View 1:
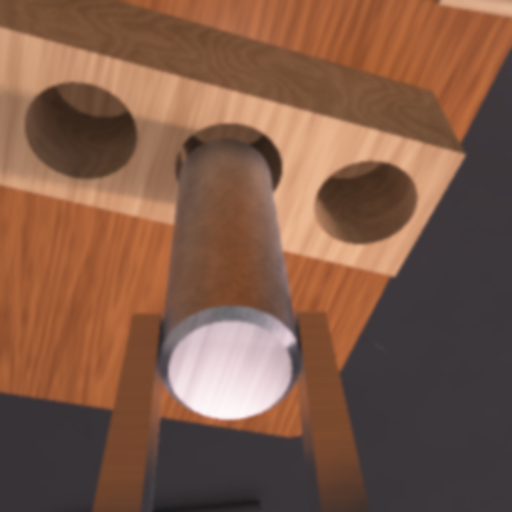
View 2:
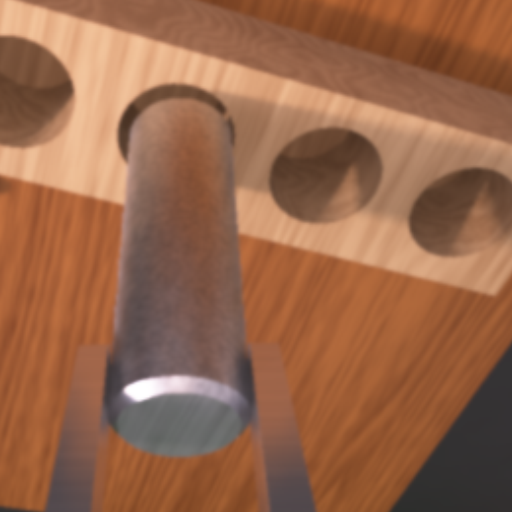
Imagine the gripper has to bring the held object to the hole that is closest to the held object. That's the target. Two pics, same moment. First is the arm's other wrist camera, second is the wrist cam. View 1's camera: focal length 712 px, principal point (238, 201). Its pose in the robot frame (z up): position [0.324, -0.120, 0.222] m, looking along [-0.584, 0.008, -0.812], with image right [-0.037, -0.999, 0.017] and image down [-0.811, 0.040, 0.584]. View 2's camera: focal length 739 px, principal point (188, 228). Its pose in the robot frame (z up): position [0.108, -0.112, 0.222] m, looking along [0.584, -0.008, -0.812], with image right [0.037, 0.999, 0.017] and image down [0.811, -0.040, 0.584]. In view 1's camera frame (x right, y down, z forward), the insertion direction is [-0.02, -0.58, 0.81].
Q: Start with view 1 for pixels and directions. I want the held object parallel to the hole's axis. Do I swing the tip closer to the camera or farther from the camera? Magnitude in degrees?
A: 9° closer
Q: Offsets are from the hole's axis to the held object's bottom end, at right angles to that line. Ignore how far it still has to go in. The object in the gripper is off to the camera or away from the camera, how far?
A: Away from the camera, 1.8 mm.
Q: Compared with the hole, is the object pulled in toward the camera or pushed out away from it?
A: Pushed out
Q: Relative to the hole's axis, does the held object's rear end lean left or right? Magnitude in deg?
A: 1° right
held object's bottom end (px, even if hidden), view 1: (224, 178)
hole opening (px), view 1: (229, 170)
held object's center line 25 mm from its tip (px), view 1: (225, 217)
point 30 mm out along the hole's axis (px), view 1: (229, 231)
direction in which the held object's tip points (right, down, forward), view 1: [-0.03, -0.44, 0.90]
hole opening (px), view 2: (176, 137)
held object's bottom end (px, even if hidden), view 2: (180, 135)
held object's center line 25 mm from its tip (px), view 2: (180, 197)
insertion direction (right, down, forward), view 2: [-0.02, -0.58, 0.81]
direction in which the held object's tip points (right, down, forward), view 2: [0.00, -0.71, 0.71]
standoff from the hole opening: 2.1 mm
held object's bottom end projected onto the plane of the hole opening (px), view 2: (180, 131)
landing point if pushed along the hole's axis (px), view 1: (224, 174)
